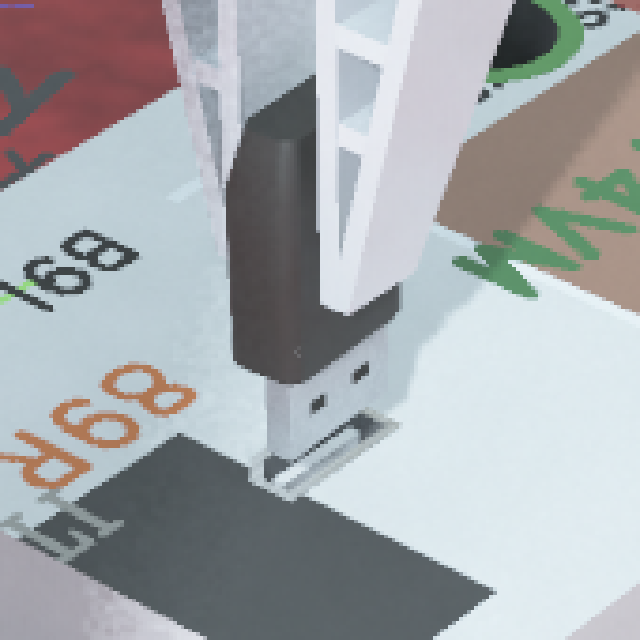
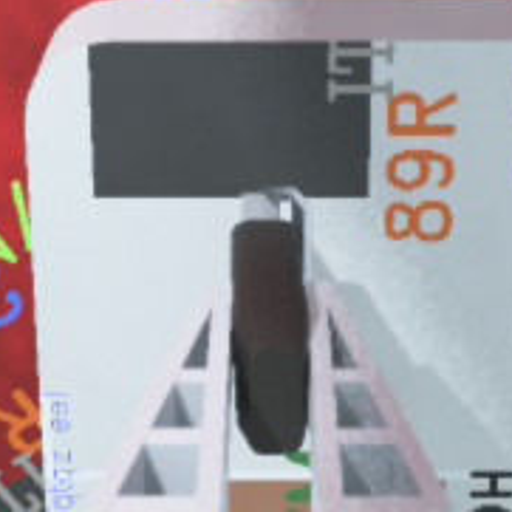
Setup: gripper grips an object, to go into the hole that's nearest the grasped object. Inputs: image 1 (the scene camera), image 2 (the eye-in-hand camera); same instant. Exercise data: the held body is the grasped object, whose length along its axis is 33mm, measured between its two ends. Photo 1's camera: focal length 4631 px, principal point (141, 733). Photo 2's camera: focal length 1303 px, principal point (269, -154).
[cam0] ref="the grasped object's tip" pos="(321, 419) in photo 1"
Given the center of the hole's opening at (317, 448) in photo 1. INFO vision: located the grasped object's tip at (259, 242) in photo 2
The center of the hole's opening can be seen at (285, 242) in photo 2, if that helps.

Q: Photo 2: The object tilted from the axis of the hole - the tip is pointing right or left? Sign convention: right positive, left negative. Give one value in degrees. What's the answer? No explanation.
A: -4

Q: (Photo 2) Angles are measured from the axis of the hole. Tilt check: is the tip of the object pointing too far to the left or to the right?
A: left

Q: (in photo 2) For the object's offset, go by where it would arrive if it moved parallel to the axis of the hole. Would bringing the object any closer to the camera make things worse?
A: Yes

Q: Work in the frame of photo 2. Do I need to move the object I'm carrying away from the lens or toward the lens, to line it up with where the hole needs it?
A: I need to move it away from the lens.

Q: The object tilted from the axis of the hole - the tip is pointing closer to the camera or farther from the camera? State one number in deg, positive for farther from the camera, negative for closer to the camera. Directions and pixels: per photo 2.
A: 3

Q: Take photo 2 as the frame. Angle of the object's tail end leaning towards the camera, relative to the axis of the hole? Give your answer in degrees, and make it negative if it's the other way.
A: 3

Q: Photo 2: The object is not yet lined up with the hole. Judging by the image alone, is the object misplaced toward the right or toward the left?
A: Toward the left

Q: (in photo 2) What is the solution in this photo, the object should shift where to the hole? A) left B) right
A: B
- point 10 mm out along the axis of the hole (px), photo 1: (322, 357)
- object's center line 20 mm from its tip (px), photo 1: (313, 231)
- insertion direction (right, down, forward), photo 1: [-0.02, 0.78, 0.62]
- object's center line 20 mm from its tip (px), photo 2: (268, 332)
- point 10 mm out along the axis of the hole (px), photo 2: (286, 286)
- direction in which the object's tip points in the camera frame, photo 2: [-0.06, -0.22, 0.97]
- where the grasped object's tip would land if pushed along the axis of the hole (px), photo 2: (259, 213)
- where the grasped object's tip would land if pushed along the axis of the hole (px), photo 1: (317, 483)

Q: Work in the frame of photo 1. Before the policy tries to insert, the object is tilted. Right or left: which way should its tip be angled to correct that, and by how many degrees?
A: Left, 5 degrees

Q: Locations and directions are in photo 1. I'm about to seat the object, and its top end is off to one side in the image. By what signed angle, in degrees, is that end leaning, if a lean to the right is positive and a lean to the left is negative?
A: -5°
